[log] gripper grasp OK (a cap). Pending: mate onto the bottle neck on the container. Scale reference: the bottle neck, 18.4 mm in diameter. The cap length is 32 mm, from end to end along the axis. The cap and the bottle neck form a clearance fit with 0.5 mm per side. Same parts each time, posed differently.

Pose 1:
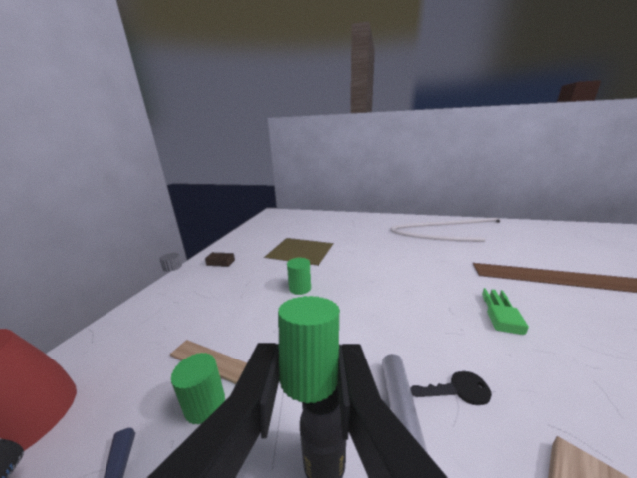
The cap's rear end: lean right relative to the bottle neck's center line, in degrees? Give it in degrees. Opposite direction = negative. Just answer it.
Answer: 3
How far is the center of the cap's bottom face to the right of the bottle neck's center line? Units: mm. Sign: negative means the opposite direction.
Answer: -5
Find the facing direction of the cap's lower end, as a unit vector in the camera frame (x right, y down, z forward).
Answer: [-0.01, 0.98, 0.19]

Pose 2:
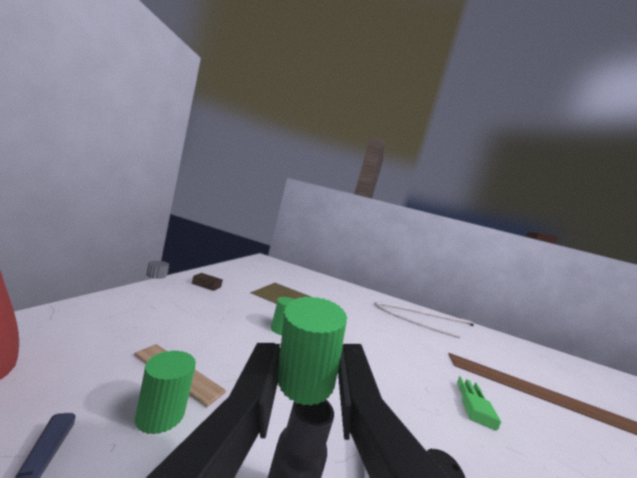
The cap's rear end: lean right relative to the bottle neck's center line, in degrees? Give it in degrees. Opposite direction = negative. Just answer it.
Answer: -6
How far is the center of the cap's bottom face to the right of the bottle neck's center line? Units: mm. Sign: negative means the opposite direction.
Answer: -6
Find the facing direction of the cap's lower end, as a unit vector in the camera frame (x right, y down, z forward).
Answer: [-0.13, 0.95, 0.27]

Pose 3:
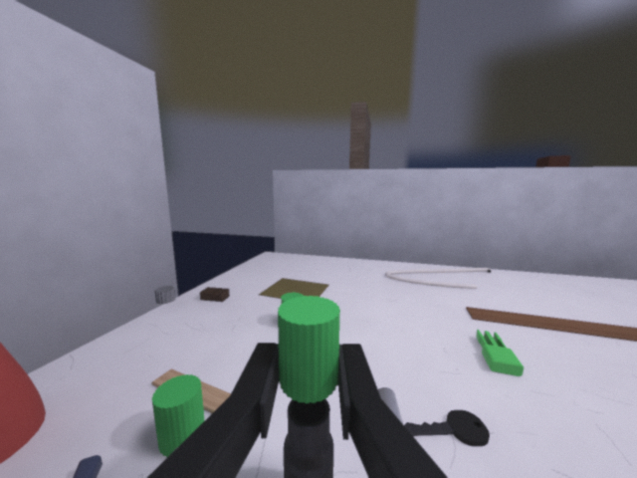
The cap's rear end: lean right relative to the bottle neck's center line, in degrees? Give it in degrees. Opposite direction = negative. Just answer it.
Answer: 0
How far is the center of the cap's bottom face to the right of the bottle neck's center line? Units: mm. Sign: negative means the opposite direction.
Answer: 0
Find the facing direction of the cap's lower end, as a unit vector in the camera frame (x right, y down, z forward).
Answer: [-0.01, 0.98, 0.19]
